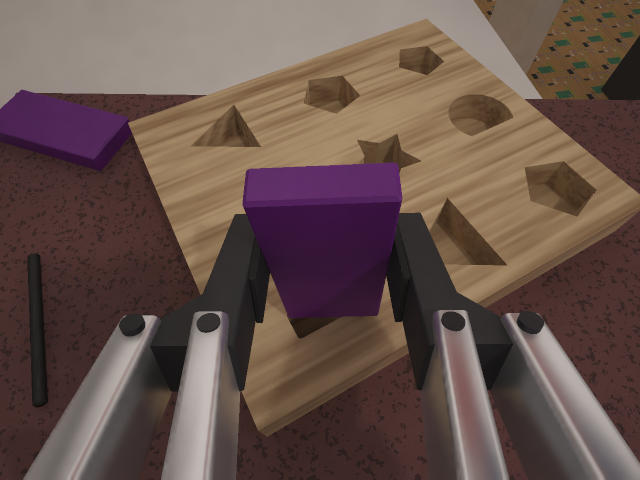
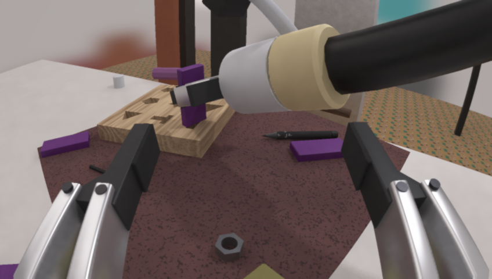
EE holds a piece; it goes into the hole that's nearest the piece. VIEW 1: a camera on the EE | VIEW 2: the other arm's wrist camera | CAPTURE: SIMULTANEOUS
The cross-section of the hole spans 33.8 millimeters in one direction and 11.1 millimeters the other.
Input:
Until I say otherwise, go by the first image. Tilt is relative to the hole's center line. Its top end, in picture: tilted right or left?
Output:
left
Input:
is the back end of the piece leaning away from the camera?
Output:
no
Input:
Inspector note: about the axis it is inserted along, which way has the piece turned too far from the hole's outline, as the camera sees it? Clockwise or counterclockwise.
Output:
clockwise
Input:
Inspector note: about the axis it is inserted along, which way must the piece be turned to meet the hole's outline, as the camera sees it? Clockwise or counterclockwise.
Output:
counterclockwise
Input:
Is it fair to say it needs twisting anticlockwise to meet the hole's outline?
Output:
Yes
